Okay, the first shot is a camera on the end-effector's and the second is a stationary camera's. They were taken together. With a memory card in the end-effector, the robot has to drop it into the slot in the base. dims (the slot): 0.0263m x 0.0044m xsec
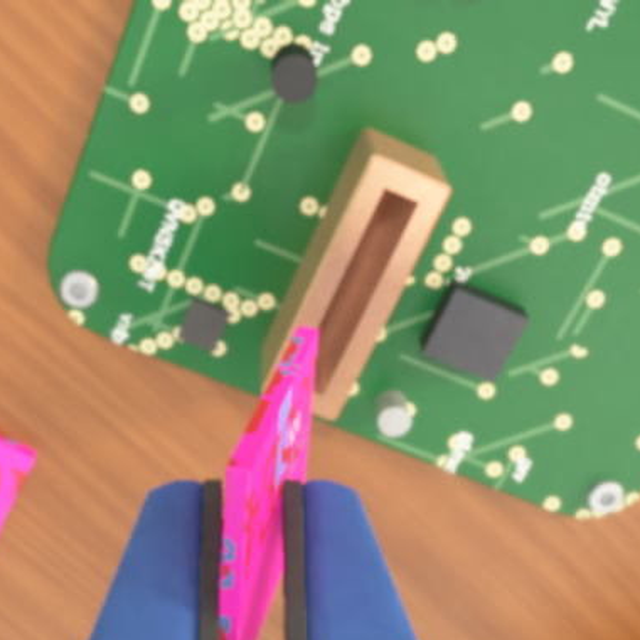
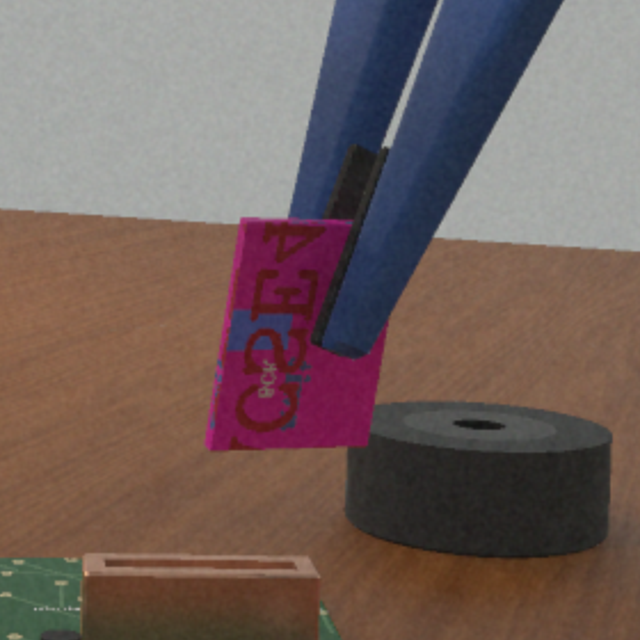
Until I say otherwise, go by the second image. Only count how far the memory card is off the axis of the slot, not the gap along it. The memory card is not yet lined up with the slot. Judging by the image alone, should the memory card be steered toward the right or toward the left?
Toward the left
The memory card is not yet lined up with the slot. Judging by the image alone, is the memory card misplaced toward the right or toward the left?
Toward the right
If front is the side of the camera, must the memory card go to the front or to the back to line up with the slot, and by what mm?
To the back, 1 mm.
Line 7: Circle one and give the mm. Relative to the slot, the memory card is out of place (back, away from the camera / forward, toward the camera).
Forward, toward the camera, 1 mm
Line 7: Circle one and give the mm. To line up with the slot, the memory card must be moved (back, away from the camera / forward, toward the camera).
Back, away from the camera, 1 mm
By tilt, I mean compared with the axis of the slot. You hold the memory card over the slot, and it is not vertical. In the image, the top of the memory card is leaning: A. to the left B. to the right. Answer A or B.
B
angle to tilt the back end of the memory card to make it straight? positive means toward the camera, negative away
-11°
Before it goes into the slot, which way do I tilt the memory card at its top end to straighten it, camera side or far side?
Far side
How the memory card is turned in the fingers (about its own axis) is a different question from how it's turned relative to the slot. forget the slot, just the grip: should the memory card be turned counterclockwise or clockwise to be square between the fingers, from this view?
counterclockwise
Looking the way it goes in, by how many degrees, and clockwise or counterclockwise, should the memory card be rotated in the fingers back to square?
It should be rotated 3° counterclockwise back to square.
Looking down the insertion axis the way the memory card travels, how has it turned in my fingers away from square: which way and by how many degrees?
Clockwise, 3 degrees
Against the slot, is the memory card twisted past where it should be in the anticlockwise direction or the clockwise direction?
anticlockwise
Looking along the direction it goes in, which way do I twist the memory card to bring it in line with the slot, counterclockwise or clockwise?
Twist it 19° clockwise.
